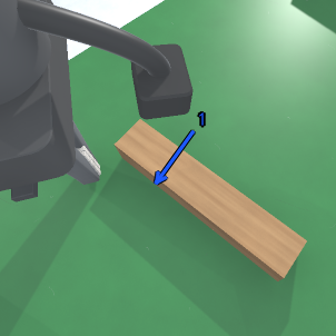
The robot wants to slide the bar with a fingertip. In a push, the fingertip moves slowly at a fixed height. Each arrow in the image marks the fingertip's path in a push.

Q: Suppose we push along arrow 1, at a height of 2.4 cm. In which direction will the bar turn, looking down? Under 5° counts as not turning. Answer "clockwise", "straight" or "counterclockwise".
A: counterclockwise
